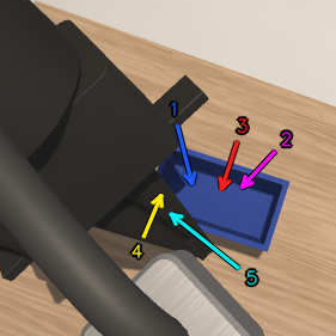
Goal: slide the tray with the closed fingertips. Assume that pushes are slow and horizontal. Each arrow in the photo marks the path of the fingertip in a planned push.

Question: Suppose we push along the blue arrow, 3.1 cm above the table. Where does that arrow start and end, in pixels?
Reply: From [177, 125] to [192, 183]

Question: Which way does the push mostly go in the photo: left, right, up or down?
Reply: down

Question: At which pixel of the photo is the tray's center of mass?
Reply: [219, 196]

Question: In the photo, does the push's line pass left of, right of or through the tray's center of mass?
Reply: Left of it

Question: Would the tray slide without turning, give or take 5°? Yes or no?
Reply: No
